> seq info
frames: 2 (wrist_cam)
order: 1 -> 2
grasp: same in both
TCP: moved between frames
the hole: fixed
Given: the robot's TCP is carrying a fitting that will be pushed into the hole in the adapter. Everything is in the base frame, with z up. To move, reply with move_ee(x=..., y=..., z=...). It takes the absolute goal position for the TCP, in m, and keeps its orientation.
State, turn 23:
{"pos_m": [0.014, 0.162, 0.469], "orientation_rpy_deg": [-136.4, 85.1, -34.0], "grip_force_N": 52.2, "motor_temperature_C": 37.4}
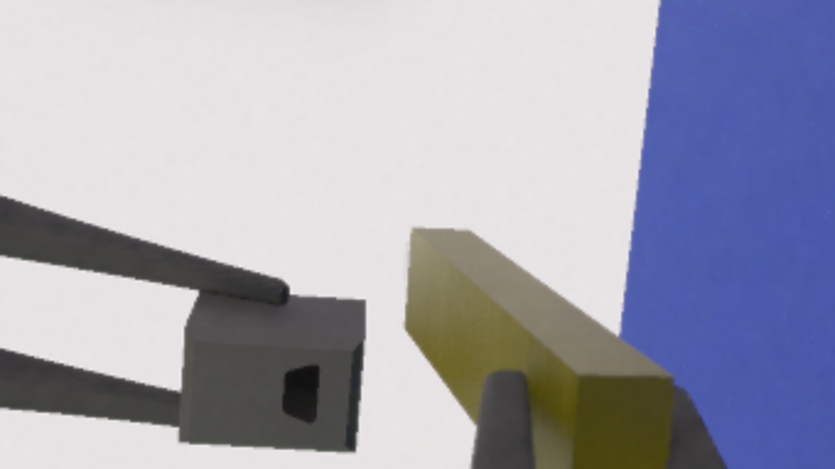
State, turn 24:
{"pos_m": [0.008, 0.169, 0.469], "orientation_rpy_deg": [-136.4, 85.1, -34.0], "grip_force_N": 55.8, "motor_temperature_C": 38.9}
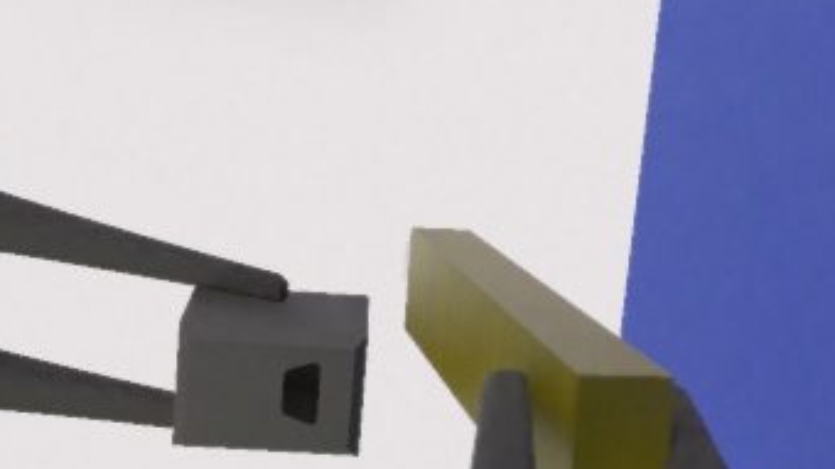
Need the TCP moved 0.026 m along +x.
move_ee(x=0.034, y=0.169, z=0.469)
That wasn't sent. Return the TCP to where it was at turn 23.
move_ee(x=0.014, y=0.162, z=0.469)
